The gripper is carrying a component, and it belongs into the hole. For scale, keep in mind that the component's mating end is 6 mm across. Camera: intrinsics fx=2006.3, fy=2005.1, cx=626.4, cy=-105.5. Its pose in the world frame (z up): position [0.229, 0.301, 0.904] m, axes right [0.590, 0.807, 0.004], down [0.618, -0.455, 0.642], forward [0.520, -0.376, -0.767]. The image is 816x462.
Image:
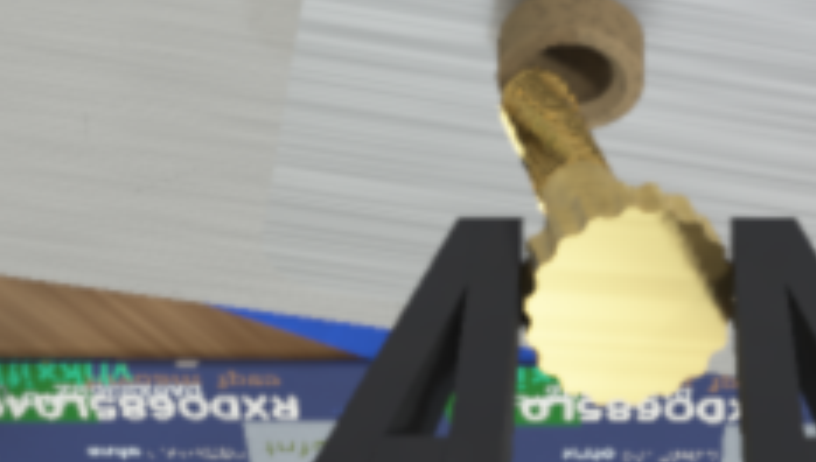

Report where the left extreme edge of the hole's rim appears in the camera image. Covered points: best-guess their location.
(526, 82)
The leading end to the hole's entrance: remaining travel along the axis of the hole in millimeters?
1 mm
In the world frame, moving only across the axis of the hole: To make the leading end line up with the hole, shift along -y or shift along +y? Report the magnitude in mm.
3 mm +y
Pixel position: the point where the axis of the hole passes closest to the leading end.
(570, 95)
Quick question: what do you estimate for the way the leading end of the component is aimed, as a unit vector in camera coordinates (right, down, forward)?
[-0.23, -0.29, 0.93]
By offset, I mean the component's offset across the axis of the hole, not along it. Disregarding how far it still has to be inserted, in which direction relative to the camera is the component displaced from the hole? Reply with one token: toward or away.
away
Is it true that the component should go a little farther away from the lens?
No
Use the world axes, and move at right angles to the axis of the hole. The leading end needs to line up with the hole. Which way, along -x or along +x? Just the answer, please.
+x
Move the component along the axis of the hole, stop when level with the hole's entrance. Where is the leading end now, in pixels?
(534, 89)
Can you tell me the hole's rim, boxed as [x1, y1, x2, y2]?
[526, 52, 614, 114]
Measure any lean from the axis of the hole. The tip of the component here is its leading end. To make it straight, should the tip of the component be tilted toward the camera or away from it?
The tip should be tilted 23° toward the camera.
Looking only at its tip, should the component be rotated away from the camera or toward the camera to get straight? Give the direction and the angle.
Toward the camera, 23°
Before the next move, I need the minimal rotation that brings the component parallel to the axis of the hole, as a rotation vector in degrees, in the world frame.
[24, 10, 0]
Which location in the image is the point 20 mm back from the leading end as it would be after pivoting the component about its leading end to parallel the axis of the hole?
(526, 293)
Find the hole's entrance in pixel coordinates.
(570, 83)
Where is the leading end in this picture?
(534, 100)
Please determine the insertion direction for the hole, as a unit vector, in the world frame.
[0.00, 0.00, -1.00]
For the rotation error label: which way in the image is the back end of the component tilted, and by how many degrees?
Right, 12°
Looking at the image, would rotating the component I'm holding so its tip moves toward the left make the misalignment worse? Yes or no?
Yes
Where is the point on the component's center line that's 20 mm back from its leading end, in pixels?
(584, 205)
